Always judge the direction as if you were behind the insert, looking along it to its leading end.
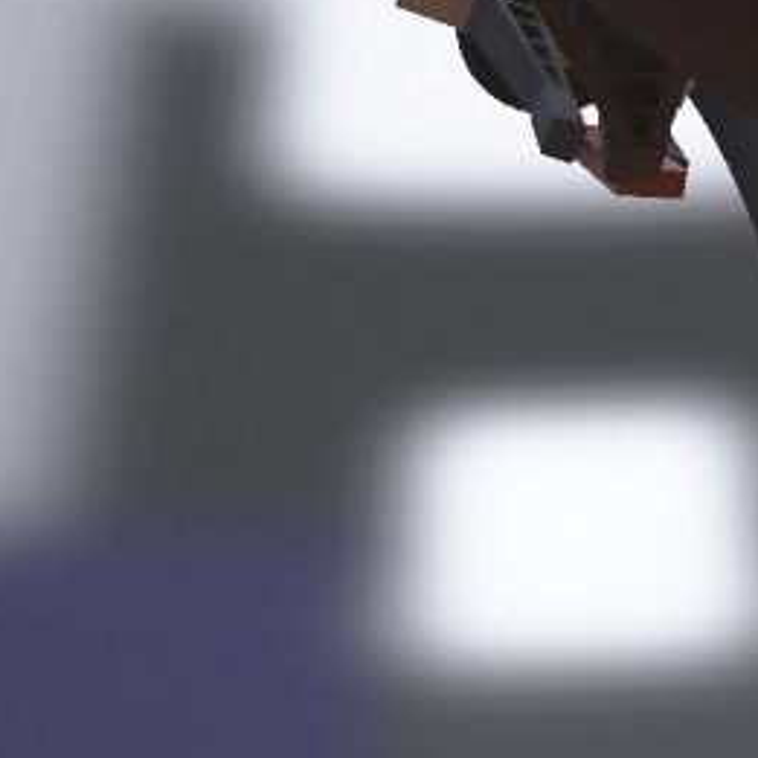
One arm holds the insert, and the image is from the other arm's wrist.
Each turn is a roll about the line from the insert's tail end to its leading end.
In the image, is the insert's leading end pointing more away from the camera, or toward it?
Toward

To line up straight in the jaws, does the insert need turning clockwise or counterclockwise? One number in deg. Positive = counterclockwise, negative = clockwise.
13
